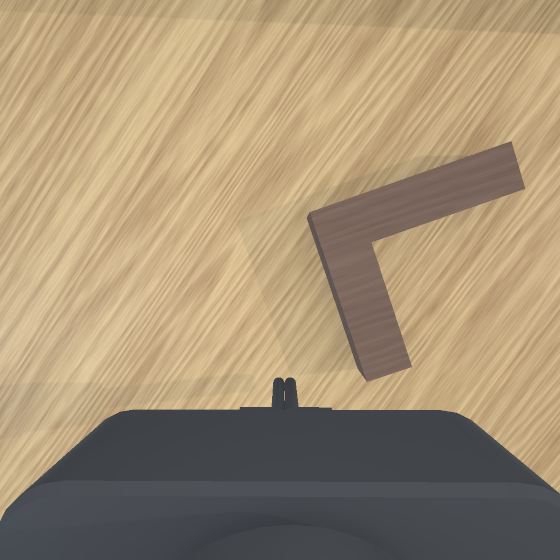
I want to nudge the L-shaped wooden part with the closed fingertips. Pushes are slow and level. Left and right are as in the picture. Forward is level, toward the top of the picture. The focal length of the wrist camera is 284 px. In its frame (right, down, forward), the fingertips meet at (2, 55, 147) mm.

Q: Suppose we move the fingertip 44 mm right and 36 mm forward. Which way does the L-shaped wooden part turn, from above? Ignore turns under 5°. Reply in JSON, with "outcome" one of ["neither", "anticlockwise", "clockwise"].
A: {"outcome": "anticlockwise"}
